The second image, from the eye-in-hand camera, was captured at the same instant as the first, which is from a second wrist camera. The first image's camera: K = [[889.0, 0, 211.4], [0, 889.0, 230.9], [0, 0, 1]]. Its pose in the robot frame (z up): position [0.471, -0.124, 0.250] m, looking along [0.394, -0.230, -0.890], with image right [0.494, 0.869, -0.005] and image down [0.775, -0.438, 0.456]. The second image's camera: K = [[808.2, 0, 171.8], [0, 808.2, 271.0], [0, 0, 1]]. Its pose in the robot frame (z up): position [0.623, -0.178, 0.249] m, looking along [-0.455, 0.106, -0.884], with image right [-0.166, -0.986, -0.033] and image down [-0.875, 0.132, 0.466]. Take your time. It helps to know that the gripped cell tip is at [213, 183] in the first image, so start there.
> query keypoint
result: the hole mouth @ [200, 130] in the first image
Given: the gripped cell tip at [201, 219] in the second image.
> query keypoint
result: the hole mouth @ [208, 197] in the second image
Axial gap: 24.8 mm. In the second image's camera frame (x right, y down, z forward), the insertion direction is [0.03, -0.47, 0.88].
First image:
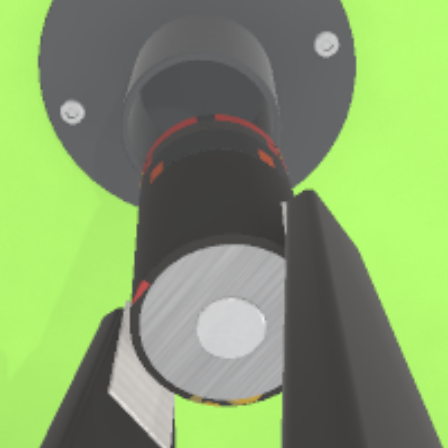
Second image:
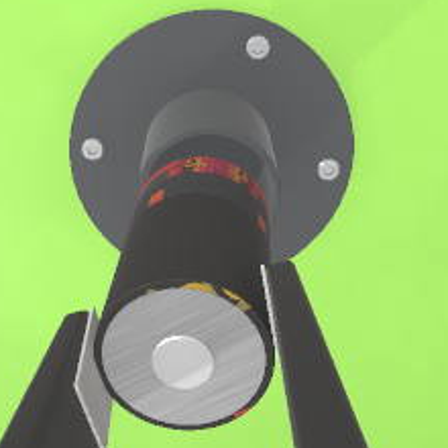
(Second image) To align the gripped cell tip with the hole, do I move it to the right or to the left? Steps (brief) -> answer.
Tip at [201, 219], hole at [208, 197]
Gap along the axis ≈ 24.8 mm
Pushed straight in, it lands at [201, 182]
Its miss has a component of 7.0 px to the left
Scale that way ≈ 3.64 px/mm
Offset = 7.0 / 3.64 = 1.9 mm
Answer: right

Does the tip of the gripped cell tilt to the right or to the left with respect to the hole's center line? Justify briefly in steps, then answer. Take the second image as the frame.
Tip at [201, 219]
50 mm back along its center line: [187, 327]
If it were straight, that would be at [201, 325]
The difference has a component of 14.1 px to the left
At about 5.2 px/mm, that's 14.1 / 5.2 = 2.7 mm
Its tail end leans asin(2.7 / 50) = 3° that way, so its tip points to the right
Answer: right

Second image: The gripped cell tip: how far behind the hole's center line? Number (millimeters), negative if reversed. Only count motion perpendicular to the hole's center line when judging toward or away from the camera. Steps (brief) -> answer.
The second image: tip at [201, 219], hole at [208, 197]
The first image: tip at [213, 183], hole at [200, 130]
Let g be the gap along the axis, d the offset away from the second image's camera, and s the offset to the right in the second image
s ≈ -1.9 mm
In the second image it looks 5.4 mm out along the axis: 0.38 g + 0.92 d + 0.01 s = 5.4
In the first image it looks 11.8 mm out along the axis: 0.35 g - 0.85 d + 0.39 s = 11.8
Solving: g = 25.0 mm, d = -4.4 mm
Answer: -4.4
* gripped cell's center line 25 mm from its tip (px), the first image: [219, 231]
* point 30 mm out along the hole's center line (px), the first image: [198, 179]
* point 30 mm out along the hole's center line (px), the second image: [209, 244]
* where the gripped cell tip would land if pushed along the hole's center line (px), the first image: [214, 143]

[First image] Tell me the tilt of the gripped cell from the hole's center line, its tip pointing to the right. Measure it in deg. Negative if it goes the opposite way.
-3
